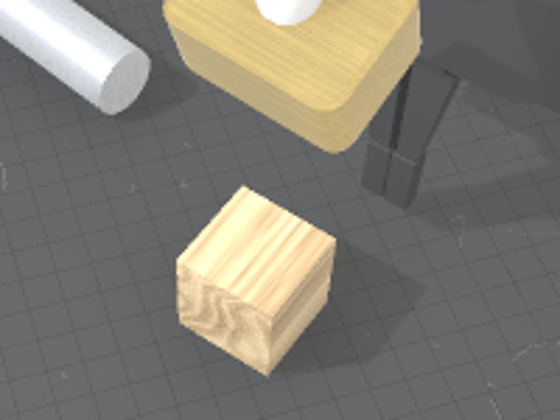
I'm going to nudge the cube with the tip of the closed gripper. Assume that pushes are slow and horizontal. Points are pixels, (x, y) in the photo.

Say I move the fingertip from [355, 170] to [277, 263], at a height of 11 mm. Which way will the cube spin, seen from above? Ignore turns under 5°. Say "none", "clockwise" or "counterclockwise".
none
